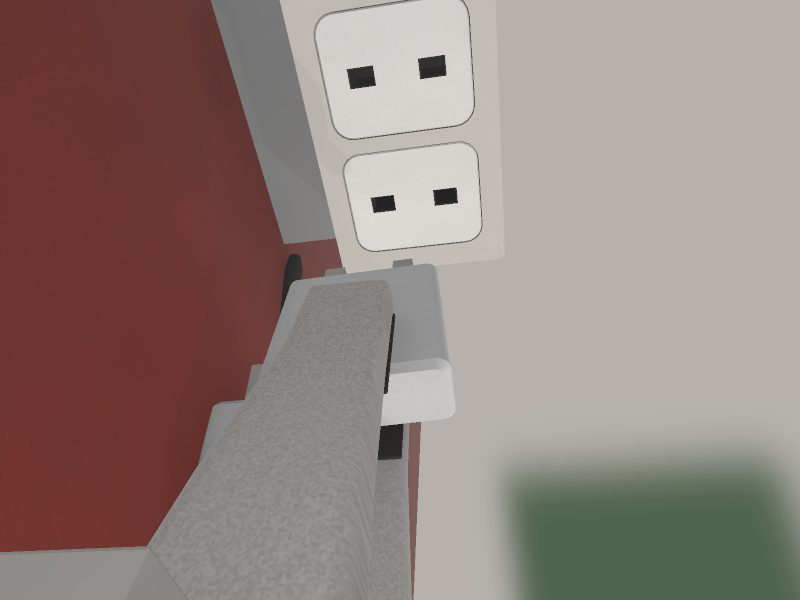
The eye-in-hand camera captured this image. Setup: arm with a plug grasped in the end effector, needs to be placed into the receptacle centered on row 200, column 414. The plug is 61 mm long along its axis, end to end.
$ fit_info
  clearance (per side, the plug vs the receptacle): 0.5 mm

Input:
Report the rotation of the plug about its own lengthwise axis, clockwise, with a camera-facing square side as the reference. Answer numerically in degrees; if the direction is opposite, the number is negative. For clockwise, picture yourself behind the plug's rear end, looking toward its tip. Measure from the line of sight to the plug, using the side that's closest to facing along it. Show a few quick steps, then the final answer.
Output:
Across its tip, its midline runs from (327, 274) to (412, 263)
Square to the camera, that would run from (326, 264) to (412, 272)
So it's rolled about 15° counterclockwise
So: -15
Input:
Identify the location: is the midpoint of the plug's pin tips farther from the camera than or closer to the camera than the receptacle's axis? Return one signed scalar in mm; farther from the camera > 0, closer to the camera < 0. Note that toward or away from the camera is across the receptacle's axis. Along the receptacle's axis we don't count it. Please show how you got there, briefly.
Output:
Tip at (369, 268), receptacle at (414, 200)
Gap along the axis ≈ 24.4 mm
Pushed straight in, it lands at (376, 235)
Its miss has a component of 39.6 px farther from the camera
Scale that way ≈ 2.56 px/mm
Offset = 39.6 / 2.56 = 15.5 mm
So: 15.5
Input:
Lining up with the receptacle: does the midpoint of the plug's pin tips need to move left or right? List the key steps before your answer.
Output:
Tip at (369, 268), receptacle at (414, 200)
Gap along the axis ≈ 24.4 mm
Pushed straight in, it lands at (376, 235)
Its miss has a component of 33.7 px left
Scale that way ≈ 2.79 px/mm
Offset = 33.7 / 2.79 = 12.1 mm
So: Right
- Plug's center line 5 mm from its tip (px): (369, 276)
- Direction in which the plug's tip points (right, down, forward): [-0.01, -0.54, 0.84]
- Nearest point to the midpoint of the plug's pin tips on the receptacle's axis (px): (412, 230)
